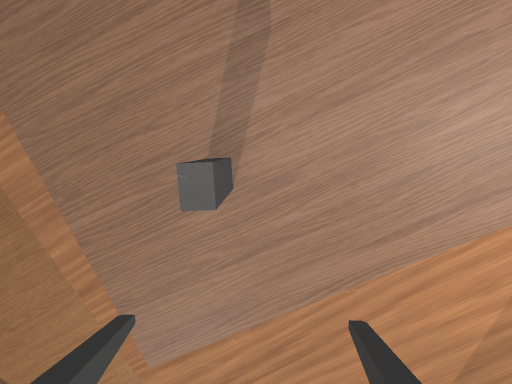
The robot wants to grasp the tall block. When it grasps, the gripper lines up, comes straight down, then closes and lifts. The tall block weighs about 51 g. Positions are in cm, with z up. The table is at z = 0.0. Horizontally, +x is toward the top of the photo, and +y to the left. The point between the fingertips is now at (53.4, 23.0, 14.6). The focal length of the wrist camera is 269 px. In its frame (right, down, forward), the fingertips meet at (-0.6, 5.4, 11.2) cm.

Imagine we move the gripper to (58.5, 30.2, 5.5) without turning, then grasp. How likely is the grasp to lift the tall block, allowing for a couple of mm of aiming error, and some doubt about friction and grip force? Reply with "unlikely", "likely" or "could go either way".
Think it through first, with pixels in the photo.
Open fingertips: (94, 176) and (214, 177)
Their height above the table: 5.5 cm
Way in: a finger hits the tall block at (212, 179).
Answer: unlikely

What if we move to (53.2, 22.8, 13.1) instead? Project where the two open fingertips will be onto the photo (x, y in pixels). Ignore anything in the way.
(155, 302) and (343, 307)
